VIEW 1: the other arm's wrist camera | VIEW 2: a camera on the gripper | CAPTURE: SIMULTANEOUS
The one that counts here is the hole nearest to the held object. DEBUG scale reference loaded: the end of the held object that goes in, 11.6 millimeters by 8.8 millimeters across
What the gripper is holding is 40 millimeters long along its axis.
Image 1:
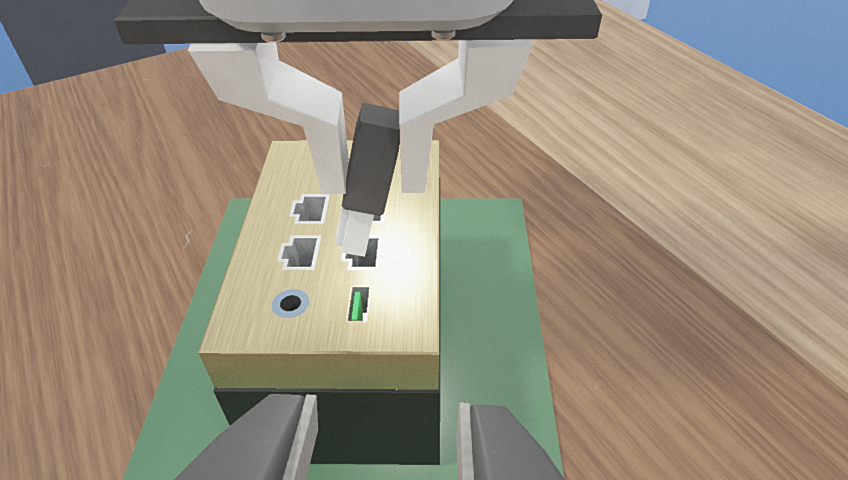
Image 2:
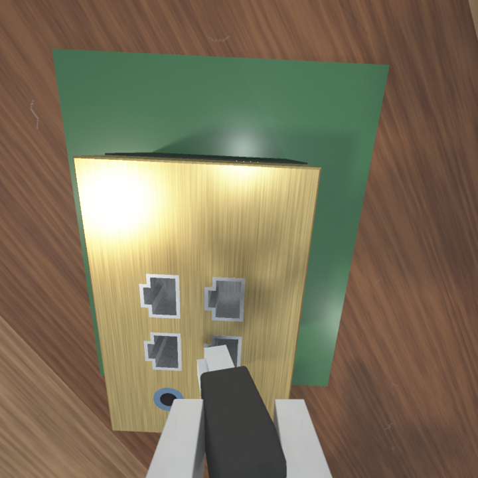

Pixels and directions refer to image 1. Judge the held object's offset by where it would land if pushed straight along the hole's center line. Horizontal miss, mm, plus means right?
-3 mm
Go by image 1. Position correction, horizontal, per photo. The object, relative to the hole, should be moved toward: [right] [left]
Right
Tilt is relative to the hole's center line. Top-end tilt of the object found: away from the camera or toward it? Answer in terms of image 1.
The top end is tilted 10.4° away from the camera.
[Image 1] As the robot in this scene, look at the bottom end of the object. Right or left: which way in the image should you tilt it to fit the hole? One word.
right
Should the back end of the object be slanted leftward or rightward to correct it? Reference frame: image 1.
It should be slanted leftward.
